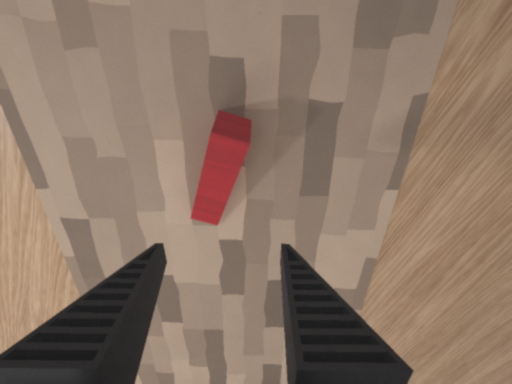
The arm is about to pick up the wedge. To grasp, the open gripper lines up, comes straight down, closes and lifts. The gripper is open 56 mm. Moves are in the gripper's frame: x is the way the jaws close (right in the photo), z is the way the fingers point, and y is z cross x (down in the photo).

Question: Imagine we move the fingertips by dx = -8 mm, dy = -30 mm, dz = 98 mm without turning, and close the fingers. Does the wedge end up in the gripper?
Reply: Yes

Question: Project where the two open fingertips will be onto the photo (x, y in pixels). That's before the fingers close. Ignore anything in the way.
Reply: (182, 123) and (262, 123)

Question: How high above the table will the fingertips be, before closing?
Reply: 7 mm

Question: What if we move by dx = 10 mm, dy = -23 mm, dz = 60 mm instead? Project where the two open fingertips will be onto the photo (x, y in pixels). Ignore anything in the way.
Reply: (201, 155) and (293, 156)

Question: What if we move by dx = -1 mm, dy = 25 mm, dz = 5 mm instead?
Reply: (173, 279) and (276, 280)

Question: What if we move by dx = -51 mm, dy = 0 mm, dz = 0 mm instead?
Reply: (60, 252) and (175, 252)

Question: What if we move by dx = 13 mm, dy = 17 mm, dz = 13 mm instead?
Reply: (198, 259) and (300, 259)
